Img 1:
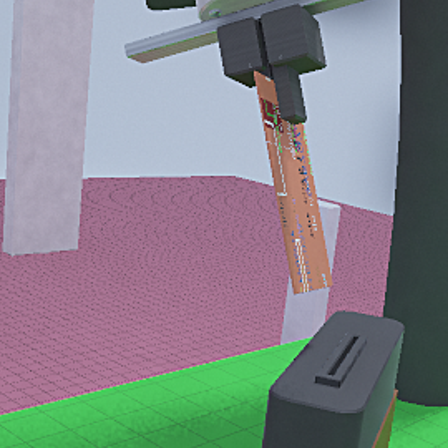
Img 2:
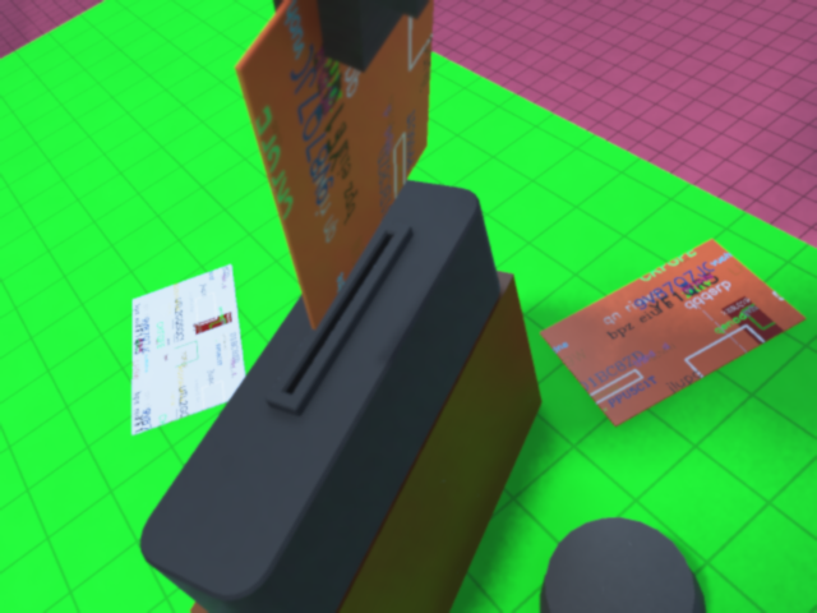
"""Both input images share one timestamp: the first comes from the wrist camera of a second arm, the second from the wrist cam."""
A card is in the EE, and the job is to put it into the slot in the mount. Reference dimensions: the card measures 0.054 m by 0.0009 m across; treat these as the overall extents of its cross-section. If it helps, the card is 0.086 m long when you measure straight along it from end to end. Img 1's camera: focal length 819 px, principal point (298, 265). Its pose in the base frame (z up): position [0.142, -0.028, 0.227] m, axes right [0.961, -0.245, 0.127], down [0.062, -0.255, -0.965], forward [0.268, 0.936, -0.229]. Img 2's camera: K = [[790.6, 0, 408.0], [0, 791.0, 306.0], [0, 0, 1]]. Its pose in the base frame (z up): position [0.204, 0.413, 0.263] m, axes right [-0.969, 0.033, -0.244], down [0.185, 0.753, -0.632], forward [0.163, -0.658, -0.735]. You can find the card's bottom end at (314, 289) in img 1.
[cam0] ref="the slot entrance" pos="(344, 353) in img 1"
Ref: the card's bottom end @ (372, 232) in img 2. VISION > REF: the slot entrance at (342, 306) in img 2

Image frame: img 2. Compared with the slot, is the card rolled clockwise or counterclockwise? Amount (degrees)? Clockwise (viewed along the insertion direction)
3° clockwise
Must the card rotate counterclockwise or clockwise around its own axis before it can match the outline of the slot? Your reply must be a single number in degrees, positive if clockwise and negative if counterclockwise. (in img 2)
-3
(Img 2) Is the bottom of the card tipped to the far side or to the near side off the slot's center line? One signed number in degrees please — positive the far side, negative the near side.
22
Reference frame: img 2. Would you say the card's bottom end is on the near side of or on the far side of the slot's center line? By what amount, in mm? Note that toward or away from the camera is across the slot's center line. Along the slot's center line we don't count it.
7.5 mm to the near side
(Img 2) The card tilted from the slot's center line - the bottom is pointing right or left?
Left
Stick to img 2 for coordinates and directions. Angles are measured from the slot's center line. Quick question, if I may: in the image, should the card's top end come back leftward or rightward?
It should come back 7° leftward.
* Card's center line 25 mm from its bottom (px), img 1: (304, 229)
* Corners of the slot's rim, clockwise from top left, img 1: (354, 334), (359, 335), (333, 374), (327, 373)
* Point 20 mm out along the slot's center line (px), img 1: (351, 307)
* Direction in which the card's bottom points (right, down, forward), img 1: [0.18, 0.98, -0.02]
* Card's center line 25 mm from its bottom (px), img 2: (368, 174)
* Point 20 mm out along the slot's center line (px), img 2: (317, 254)
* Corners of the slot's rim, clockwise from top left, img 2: (386, 232), (393, 233), (291, 392), (284, 390)
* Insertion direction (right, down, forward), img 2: [0.24, 0.63, 0.74]
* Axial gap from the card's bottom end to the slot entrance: 25.9 mm
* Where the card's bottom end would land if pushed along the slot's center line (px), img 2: (400, 304)
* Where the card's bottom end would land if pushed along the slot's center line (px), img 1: (306, 349)
